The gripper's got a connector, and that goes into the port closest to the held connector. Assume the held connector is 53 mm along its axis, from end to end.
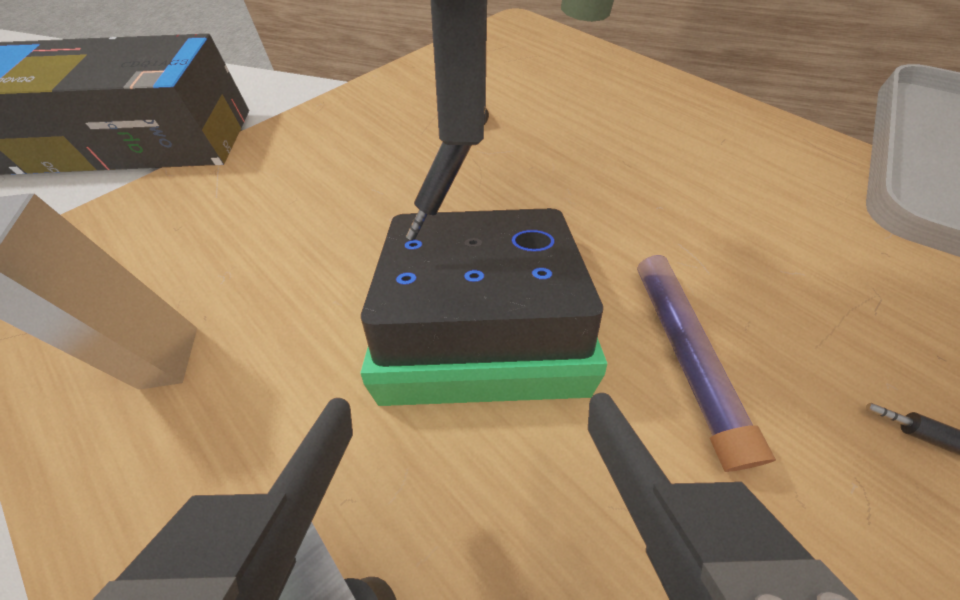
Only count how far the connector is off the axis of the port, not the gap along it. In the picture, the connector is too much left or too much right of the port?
Too much right

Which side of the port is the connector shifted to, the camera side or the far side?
The far side, 6.9 mm.

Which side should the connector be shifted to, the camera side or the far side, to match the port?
The camera side, 6.9 mm.

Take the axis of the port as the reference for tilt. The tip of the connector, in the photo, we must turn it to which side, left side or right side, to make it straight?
right

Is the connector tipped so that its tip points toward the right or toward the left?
Its tip points toward the left.
